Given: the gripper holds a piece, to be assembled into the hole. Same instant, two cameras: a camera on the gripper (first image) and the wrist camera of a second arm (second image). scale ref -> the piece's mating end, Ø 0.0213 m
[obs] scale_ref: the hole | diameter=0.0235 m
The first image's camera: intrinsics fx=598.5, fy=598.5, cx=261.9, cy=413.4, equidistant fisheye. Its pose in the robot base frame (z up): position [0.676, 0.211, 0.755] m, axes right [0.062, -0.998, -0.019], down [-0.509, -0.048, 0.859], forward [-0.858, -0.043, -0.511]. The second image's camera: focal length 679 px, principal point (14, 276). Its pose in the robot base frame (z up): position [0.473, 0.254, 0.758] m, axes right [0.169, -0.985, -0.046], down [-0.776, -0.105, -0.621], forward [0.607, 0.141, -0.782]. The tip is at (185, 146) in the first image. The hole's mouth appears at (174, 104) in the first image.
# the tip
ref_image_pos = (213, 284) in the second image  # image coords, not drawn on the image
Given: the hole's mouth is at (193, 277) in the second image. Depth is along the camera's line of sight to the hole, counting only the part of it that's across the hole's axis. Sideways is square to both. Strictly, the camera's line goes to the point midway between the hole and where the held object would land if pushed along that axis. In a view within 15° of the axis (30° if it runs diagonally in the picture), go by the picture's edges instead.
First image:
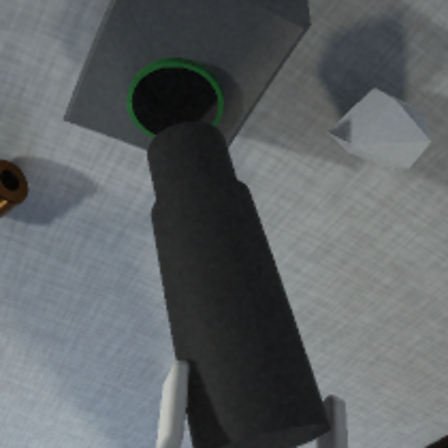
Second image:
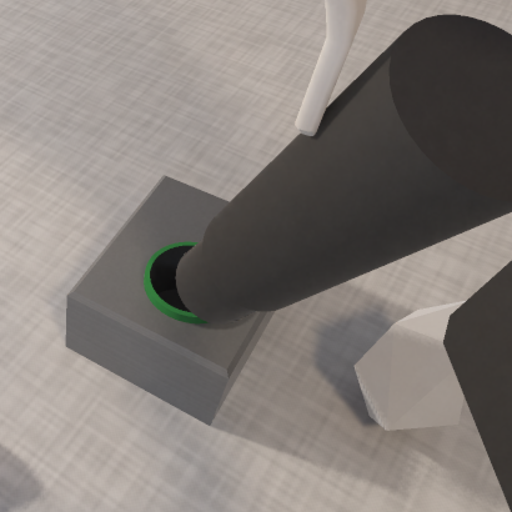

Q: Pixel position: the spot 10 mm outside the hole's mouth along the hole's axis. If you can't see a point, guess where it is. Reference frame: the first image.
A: (169, 123)

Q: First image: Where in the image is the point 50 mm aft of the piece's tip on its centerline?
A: (228, 311)

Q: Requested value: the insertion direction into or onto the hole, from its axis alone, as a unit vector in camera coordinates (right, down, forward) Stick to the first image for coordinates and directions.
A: [0.02, -0.86, 0.51]

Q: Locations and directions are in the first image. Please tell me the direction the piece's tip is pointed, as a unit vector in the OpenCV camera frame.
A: [-0.25, -0.94, 0.21]

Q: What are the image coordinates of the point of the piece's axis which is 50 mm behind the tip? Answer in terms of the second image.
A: (338, 201)

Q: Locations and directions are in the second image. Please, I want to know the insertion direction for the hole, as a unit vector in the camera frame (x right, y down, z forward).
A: [0.05, 0.62, 0.78]

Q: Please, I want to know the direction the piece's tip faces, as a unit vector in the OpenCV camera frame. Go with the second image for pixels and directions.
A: [-0.19, 0.32, 0.93]

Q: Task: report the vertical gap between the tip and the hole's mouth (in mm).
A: 8.3 mm

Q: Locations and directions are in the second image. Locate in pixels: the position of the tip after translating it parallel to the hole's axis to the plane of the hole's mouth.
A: (207, 304)

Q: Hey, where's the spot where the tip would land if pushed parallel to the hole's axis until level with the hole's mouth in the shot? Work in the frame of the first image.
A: (189, 130)

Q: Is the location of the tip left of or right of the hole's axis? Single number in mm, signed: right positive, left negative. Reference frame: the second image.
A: 5.3

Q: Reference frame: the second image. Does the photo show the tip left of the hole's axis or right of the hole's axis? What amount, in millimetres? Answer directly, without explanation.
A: right, 5.3 mm

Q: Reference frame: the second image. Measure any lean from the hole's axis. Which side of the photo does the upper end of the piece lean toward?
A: The right.

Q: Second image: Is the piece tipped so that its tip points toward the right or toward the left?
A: Its tip points toward the left.

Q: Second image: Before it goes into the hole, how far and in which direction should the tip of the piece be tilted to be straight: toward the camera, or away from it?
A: 14° toward the camera

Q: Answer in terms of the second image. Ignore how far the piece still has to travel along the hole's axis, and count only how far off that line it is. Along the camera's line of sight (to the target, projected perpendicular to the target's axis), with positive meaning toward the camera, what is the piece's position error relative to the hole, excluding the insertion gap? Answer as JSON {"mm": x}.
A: {"mm": 7.5}
